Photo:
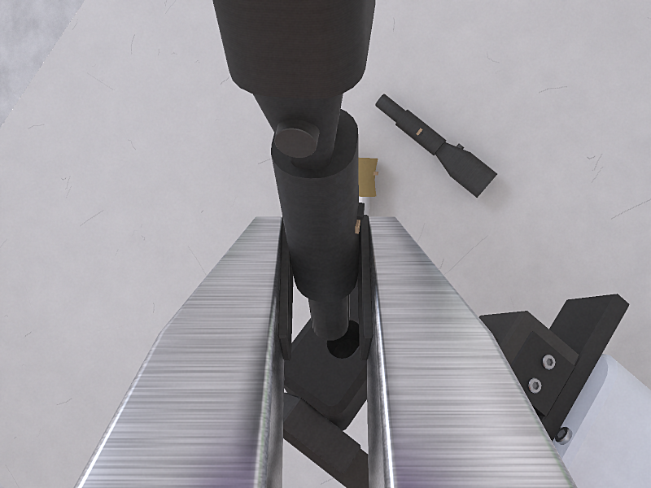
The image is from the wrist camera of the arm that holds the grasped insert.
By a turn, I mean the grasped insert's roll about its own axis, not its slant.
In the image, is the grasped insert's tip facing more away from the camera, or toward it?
Away
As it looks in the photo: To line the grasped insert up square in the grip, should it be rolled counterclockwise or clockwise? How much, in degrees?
8° counterclockwise
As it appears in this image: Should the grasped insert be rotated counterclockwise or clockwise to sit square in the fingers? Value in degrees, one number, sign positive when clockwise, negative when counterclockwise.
-8
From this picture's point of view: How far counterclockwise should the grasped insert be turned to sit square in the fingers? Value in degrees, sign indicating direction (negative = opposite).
8
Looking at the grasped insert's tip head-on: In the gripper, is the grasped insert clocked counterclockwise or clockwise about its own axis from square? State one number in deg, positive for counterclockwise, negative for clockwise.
8
